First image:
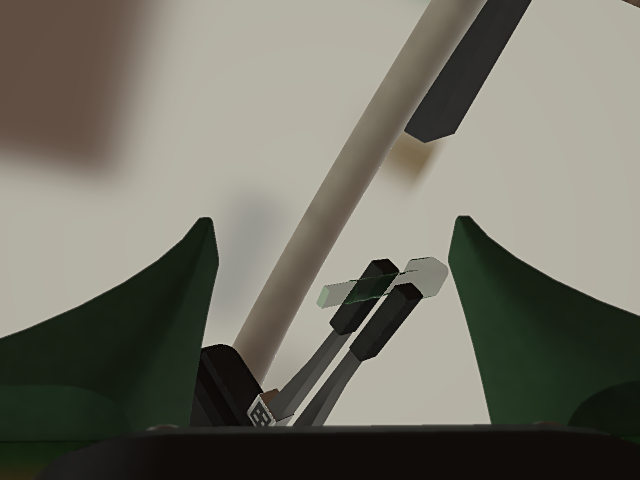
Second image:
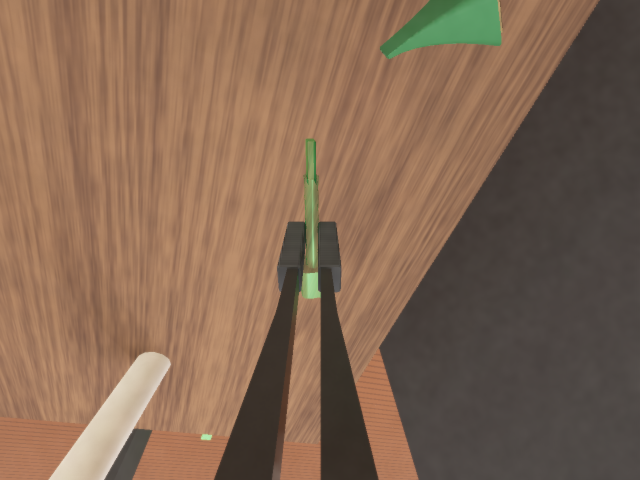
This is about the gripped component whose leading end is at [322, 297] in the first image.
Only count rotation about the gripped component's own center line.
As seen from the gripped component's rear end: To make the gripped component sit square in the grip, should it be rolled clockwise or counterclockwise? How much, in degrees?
Counterclockwise, 9.8°
